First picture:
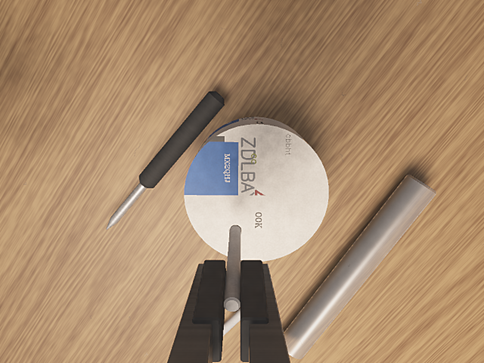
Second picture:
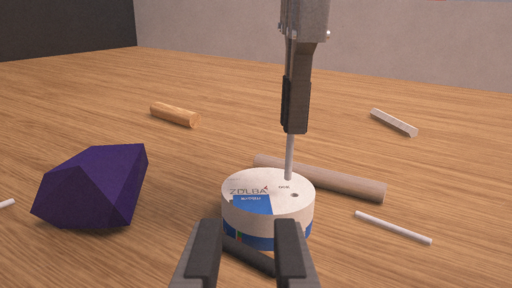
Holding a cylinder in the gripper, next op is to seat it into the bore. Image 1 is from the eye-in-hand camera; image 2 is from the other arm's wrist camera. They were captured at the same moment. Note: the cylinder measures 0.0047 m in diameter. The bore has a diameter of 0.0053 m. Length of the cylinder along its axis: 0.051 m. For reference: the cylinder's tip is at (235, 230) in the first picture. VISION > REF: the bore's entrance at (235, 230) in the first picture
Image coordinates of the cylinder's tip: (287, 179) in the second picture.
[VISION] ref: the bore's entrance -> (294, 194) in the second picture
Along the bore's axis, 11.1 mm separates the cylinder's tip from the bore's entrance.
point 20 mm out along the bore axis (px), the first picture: (234, 251)
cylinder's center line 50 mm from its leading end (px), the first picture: (232, 303)
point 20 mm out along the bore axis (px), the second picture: (296, 166)
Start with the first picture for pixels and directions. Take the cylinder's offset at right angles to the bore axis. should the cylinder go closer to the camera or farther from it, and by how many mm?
farther from the camera, 5.0 mm
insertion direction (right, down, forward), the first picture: [0.00, -0.28, 0.96]
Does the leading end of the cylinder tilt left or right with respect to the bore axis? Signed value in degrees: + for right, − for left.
0.0
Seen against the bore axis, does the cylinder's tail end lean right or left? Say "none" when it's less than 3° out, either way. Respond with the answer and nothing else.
none
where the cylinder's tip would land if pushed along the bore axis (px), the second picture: (286, 194)
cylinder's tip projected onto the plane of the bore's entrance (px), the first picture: (235, 219)
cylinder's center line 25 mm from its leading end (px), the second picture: (290, 142)
